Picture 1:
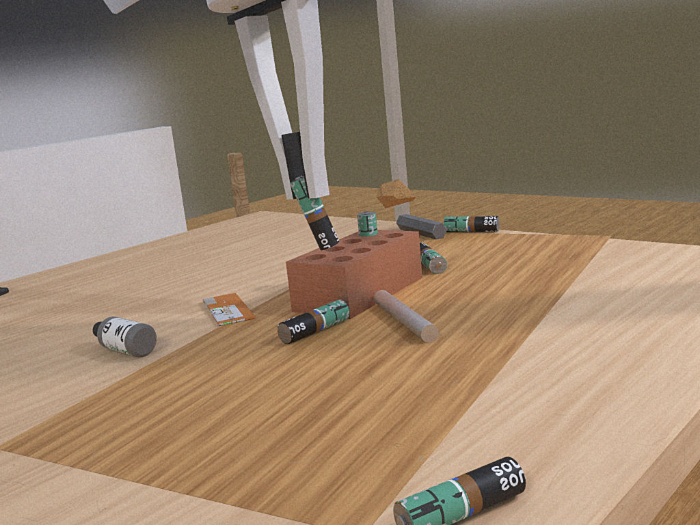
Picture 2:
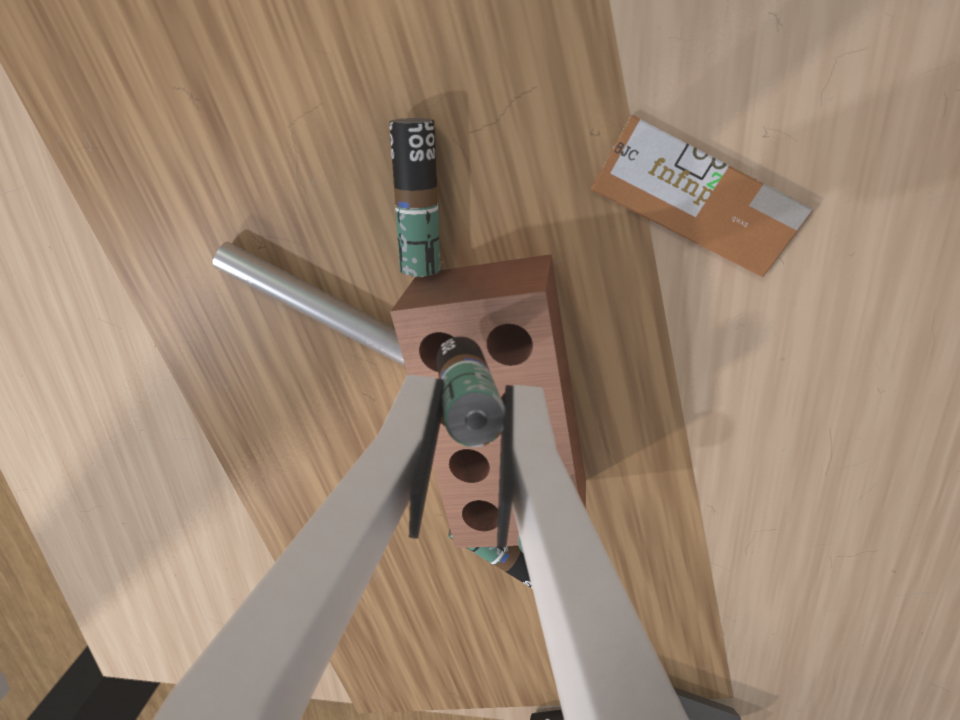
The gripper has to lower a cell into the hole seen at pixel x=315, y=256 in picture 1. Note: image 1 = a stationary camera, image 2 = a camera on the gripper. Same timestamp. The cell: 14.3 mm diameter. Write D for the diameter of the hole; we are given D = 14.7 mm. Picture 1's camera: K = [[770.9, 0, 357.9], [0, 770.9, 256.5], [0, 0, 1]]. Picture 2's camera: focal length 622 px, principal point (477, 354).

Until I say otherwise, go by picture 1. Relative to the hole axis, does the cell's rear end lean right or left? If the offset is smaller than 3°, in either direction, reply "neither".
Left
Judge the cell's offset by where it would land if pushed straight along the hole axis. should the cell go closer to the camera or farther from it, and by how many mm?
farther from the camera, 9.8 mm
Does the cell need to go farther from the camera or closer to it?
Farther from the camera, by 9.8 mm.
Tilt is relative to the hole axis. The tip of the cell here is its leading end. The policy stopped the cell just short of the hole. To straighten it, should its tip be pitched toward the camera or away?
Its tip should be pitched away from the camera.
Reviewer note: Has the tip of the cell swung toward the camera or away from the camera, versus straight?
The tip has swung 4° toward the camera.
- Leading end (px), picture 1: (330, 246)
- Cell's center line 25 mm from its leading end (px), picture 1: (314, 212)
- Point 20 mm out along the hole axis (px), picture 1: (312, 228)
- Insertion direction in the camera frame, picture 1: [0.10, 0.96, 0.25]
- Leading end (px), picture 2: (459, 358)
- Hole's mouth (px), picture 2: (509, 345)
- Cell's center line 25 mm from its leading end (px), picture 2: (466, 384)
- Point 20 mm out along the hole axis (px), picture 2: (501, 375)
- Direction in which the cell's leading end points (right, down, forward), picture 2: [-0.10, -0.27, 0.96]
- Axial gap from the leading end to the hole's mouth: 8.8 mm
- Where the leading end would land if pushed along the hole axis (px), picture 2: (464, 346)
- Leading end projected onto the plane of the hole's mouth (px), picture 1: (331, 258)
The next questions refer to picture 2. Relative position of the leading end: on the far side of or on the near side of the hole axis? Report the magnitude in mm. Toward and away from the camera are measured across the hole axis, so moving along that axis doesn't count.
5.3 mm to the far side
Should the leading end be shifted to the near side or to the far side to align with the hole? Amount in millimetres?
5.3 mm to the near side
